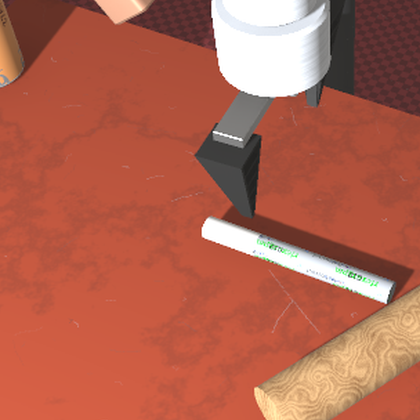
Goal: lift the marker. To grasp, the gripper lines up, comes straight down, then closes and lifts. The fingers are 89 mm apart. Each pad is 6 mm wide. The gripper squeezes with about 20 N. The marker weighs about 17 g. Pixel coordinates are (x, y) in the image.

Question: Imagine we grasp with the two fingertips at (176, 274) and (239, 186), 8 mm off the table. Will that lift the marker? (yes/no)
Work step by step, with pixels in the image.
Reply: Way in: clear.
The fingers overlap it by 8 mm from their tips.
Width at the pads: 15 mm
Once gripped, the pads press on it about 5° from head-on.
Weight: about 17 g
Center of mass: (297, 259), 68 mm horizontally from the middle of where it's gripped
The pads can hold that.
Answer: yes
